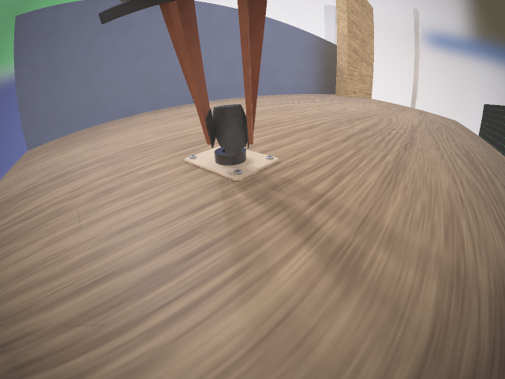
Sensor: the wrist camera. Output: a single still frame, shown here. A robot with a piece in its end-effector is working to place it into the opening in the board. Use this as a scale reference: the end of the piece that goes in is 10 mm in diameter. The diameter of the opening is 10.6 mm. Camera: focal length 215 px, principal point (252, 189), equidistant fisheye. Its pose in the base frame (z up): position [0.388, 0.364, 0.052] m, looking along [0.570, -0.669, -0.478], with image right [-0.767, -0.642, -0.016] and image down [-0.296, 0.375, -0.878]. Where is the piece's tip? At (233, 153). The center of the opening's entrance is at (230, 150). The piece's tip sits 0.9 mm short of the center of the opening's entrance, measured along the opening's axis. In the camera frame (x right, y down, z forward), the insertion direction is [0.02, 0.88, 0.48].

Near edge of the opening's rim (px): (230, 153)
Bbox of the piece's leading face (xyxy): [226, 151, 241, 156]
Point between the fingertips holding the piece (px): (231, 141)
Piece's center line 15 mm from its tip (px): (230, 129)
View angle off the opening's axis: 72 degrees
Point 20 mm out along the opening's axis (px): (228, 120)
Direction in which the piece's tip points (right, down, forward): [0.11, 0.88, 0.47]
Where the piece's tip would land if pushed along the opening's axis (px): (233, 155)
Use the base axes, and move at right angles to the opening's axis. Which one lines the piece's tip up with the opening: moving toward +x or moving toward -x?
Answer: +x
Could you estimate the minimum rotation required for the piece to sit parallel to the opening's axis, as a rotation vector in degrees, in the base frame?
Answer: [3, -4, 0]
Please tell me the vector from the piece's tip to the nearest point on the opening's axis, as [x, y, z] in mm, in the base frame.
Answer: [8.6, -5.3, 0.0]
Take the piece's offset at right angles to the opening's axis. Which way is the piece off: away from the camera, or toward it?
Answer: toward
